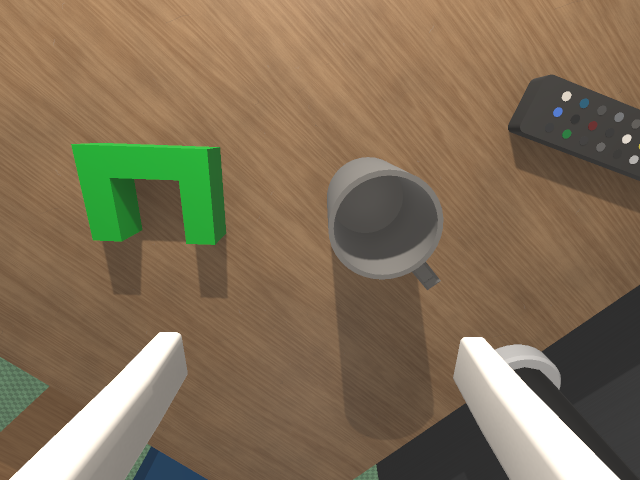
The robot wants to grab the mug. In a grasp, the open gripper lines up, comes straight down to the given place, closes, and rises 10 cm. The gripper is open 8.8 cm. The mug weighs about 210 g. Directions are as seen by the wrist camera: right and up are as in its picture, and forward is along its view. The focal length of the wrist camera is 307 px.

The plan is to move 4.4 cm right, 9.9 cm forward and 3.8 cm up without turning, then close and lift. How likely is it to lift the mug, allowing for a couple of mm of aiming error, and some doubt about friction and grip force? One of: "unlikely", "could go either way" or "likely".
could go either way

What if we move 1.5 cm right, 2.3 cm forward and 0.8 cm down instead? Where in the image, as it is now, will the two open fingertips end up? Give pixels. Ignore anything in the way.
[247, 354] and [469, 357]

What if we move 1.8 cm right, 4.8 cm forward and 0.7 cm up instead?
[266, 303] and [449, 306]

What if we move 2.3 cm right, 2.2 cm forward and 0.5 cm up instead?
[267, 321] and [490, 325]

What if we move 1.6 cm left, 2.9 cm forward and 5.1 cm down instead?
[176, 450] and [386, 454]

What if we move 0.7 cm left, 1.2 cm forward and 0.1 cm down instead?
[180, 345] and [423, 349]

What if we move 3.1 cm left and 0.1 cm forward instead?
[93, 353] and [361, 358]
